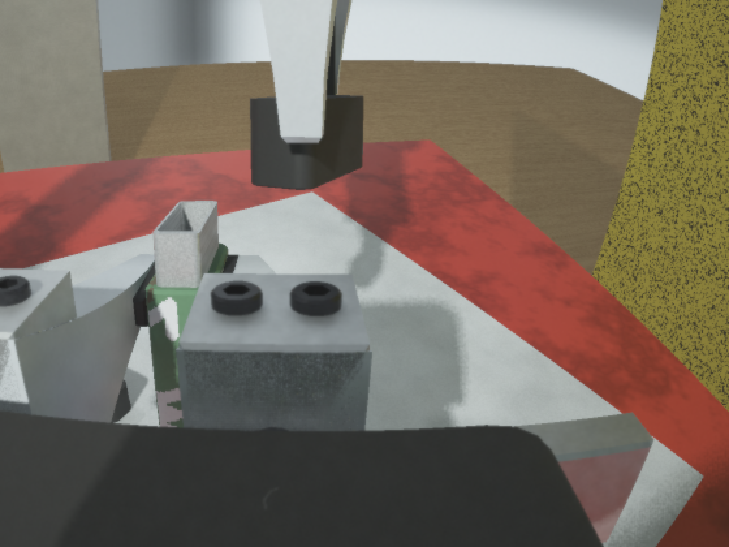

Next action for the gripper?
Roll the held box lid 26 degrees counterclockwise, as seen from its tail end. Shift the held box lid 21.9 mm left and 1.3 mm away from the camera. Then slide it straight on.

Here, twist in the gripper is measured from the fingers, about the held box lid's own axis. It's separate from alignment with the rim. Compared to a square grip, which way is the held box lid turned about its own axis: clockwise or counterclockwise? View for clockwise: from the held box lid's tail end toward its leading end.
Clockwise

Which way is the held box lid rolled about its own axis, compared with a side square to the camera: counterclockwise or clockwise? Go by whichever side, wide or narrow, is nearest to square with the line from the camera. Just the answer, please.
Clockwise
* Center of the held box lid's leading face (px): (311, 174)
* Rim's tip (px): (188, 215)
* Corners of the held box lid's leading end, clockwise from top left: (244, 185), (313, 162), (366, 166), (309, 191)
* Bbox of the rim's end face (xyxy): [151, 200, 218, 233]
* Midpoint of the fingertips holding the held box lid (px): (314, 130)
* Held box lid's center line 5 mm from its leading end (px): (311, 146)
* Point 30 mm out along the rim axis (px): (183, 45)
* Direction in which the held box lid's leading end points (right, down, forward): [0.01, 0.96, 0.27]
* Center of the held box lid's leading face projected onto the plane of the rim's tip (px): (311, 215)
